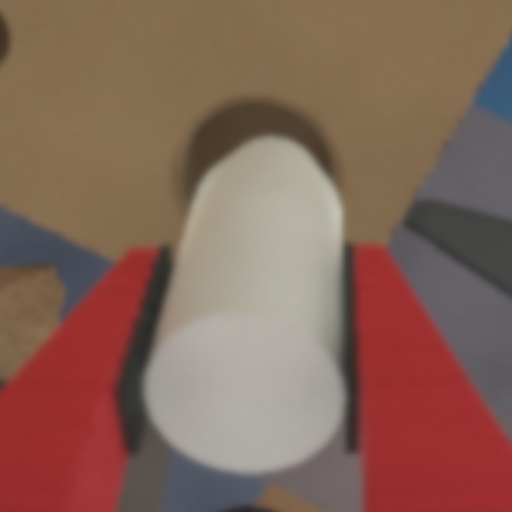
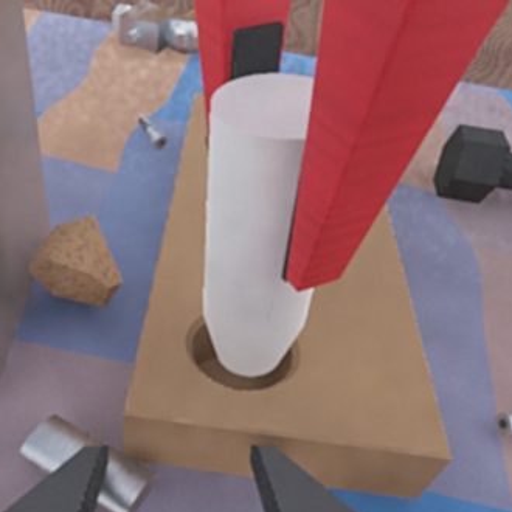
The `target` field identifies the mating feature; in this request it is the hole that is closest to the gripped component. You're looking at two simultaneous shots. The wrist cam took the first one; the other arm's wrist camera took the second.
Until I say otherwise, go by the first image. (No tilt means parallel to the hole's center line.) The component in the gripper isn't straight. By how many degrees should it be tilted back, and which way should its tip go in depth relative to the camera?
5.2°, tip away from the camera
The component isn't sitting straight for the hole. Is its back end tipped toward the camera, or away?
Away
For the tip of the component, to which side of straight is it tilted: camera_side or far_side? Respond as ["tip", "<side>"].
["tip", "camera_side"]
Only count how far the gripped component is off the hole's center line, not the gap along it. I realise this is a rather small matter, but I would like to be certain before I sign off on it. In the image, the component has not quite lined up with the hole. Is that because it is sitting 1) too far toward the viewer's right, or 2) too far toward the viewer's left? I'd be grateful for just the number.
1
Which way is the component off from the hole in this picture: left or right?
right
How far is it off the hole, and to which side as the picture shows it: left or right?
2.6 mm to the right
